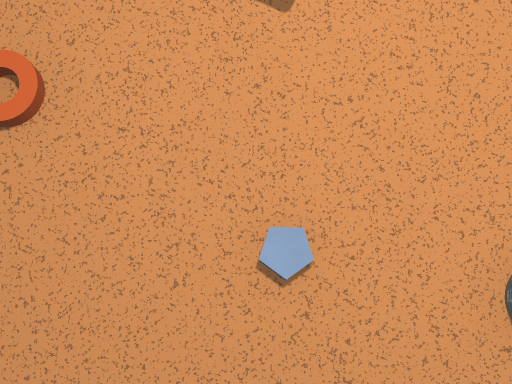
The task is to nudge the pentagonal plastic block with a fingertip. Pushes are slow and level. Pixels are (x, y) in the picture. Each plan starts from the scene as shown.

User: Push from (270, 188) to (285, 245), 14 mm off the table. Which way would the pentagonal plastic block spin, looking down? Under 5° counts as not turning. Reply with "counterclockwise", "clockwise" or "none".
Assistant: none

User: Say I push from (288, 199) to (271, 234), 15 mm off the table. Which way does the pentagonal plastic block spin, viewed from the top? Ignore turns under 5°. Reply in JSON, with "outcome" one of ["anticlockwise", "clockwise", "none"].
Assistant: {"outcome": "anticlockwise"}

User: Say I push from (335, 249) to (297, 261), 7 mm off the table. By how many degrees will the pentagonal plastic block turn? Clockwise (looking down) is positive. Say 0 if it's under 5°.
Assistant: 42

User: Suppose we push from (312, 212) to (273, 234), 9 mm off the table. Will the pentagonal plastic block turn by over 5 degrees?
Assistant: Yes

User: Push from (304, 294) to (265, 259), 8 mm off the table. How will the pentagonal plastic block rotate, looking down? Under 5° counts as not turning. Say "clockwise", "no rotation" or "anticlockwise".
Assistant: clockwise

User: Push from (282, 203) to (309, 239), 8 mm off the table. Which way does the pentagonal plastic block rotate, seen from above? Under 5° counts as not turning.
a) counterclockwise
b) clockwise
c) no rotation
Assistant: b

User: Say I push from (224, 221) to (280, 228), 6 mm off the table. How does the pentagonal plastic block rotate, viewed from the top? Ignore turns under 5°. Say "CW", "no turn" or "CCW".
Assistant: CW

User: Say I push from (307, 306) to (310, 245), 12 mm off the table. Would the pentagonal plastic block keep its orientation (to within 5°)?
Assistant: No.

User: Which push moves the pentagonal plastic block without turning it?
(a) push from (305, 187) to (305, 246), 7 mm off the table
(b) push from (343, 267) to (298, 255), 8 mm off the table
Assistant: (b)

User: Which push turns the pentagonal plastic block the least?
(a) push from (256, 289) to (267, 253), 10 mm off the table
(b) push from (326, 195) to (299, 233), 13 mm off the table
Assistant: (b)
